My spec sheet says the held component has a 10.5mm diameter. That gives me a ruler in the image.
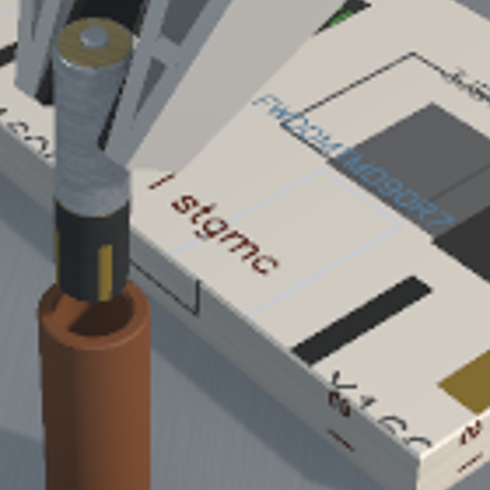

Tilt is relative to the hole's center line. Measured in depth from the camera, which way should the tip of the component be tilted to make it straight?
Toward the camera

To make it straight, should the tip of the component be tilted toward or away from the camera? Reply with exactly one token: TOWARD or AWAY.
TOWARD
